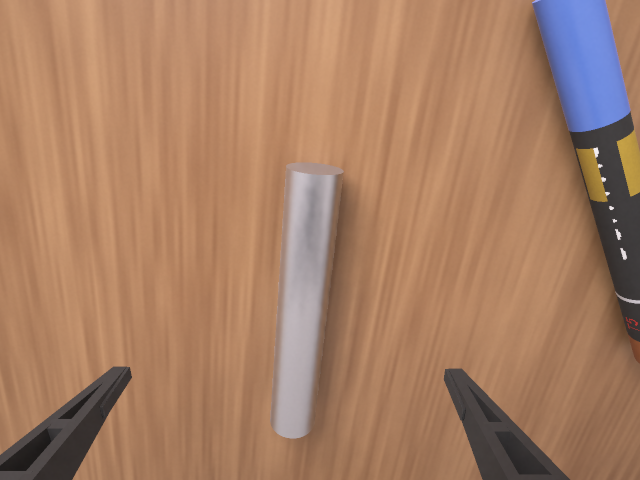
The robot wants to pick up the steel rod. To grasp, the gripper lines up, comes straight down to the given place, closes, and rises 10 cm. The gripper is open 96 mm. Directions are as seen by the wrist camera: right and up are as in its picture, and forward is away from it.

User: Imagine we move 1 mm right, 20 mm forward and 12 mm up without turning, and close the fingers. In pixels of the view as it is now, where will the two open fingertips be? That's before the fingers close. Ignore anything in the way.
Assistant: (160, 319) and (430, 321)

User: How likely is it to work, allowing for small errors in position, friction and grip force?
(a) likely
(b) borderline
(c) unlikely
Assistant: c

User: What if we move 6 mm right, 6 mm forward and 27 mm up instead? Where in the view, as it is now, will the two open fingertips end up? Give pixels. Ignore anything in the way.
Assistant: (158, 282) and (456, 284)

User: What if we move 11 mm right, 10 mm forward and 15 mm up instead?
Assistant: (177, 315) and (466, 317)

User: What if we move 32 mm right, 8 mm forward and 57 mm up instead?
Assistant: (240, 188) and (533, 190)

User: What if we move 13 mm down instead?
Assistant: (131, 414) and (444, 416)

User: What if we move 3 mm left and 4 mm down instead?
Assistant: (122, 386) and (434, 388)
